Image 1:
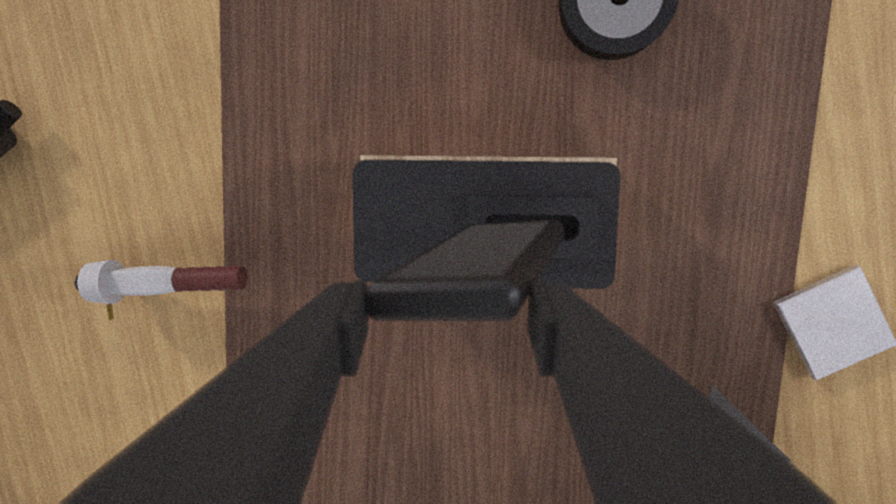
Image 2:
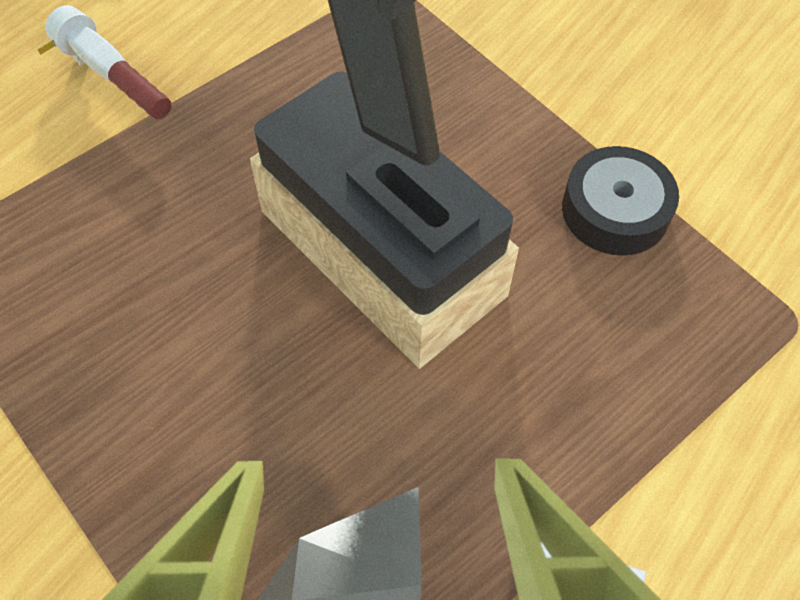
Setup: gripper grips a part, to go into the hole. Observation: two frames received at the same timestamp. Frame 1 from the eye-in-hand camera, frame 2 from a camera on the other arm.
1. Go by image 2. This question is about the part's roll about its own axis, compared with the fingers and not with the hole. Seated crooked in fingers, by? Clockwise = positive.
-6°
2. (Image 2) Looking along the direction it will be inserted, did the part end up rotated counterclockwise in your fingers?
Yes
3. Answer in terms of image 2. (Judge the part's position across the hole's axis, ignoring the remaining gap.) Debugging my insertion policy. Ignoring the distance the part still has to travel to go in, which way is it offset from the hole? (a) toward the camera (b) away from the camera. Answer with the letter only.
b
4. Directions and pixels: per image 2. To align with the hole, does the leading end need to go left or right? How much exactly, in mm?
right, 4 mm
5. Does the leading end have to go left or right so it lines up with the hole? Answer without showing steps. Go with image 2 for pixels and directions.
right
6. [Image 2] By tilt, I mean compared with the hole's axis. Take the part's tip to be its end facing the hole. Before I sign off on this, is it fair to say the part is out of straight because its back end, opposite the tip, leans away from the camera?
Yes
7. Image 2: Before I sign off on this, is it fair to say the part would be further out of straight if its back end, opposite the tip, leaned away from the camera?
Yes
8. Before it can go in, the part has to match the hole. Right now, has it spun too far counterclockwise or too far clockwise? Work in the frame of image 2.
counterclockwise
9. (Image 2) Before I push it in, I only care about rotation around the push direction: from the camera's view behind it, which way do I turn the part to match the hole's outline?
Clockwise
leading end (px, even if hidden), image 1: [513, 233]
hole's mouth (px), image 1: [531, 227]
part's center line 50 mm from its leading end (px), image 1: [473, 269]
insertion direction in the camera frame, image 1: [0.10, -0.15, 0.98]
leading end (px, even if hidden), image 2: [400, 143]
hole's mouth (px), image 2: [411, 194]
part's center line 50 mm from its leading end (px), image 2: [371, 11]
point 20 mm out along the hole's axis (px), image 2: [413, 156]
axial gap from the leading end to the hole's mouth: 20 mm
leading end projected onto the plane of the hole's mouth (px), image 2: [400, 183]
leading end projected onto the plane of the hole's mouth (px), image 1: [513, 226]
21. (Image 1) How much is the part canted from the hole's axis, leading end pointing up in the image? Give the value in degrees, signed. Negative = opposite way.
3
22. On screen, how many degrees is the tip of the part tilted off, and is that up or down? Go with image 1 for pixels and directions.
3°, up
